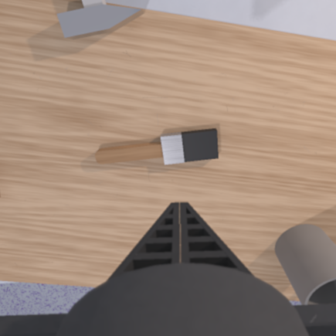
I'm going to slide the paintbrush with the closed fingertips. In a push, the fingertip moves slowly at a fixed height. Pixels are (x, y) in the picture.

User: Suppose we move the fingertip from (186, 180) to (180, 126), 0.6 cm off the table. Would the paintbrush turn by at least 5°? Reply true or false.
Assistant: true
